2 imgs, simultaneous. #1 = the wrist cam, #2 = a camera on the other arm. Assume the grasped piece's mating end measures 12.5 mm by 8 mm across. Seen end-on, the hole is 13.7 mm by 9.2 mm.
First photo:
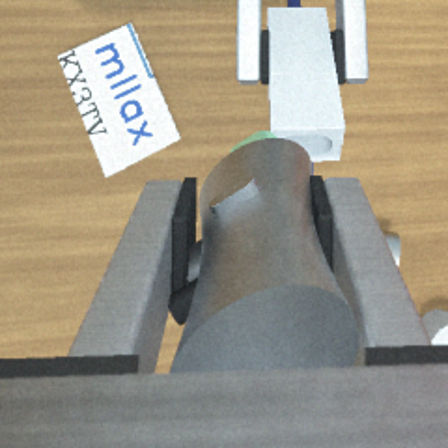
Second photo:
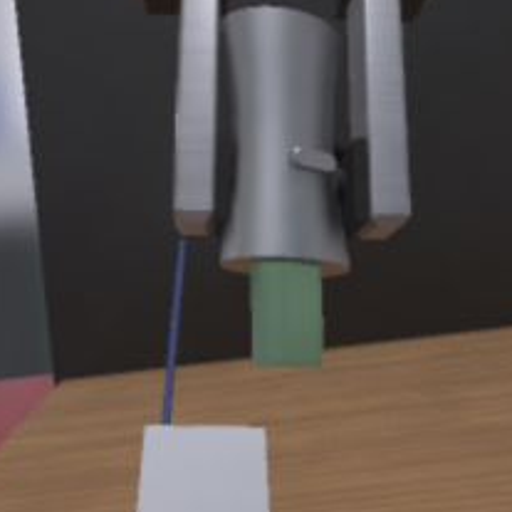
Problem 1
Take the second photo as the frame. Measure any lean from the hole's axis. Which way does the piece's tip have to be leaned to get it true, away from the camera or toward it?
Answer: Toward

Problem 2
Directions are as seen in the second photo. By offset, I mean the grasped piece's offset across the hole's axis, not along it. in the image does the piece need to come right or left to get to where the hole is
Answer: left

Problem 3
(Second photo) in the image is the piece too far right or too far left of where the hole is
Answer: too far right

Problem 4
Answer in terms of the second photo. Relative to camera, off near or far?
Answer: Near

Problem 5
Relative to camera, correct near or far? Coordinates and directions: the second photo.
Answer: Far

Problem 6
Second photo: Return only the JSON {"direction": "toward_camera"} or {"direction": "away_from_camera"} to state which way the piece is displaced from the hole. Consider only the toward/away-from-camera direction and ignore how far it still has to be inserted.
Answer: {"direction": "toward_camera"}
